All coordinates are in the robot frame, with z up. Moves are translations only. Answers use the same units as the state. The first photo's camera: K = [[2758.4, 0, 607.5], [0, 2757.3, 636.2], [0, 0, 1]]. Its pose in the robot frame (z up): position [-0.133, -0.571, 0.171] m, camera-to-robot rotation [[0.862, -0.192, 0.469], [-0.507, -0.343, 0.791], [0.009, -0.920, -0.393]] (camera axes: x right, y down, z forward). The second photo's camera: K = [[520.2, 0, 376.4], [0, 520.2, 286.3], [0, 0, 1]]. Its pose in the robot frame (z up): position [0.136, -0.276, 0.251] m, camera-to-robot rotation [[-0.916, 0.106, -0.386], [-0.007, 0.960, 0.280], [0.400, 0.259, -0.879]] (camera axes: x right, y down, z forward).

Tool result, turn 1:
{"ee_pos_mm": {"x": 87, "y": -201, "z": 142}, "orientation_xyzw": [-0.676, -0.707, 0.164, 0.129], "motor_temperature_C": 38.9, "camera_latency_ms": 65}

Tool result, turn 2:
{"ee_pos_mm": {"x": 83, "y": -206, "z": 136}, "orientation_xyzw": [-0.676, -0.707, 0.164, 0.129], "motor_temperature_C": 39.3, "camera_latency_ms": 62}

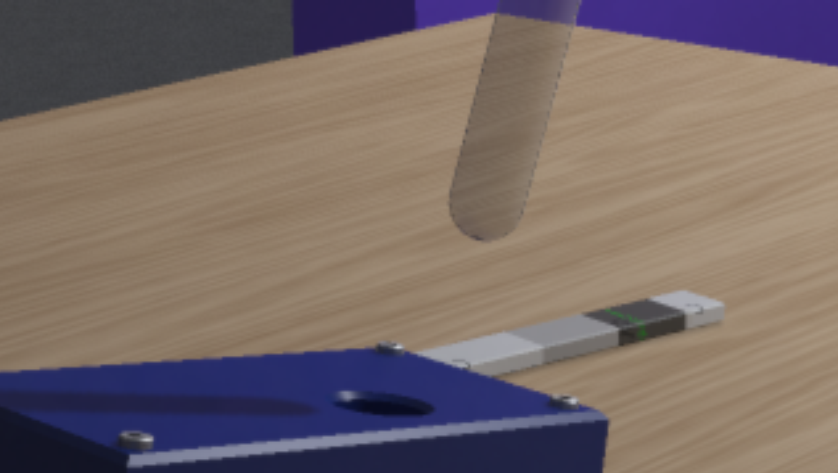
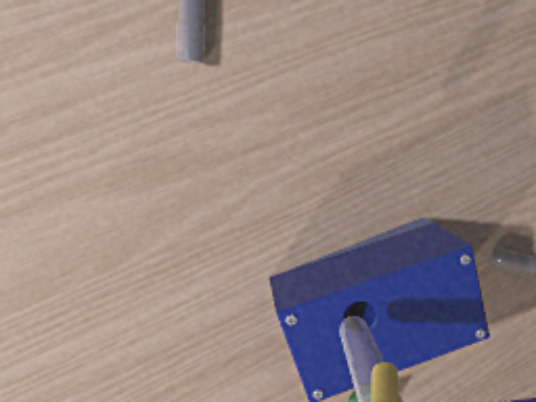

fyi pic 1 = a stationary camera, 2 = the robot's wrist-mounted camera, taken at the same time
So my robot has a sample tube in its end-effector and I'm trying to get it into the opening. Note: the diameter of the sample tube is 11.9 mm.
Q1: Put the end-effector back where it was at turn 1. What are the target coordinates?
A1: {"x": 87, "y": -201, "z": 142}
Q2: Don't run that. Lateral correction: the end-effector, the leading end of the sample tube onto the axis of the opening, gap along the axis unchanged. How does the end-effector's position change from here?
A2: {"x": -10, "y": 8, "z": 1}
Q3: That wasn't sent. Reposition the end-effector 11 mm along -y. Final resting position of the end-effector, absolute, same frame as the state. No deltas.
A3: {"x": 83, "y": -217, "z": 136}
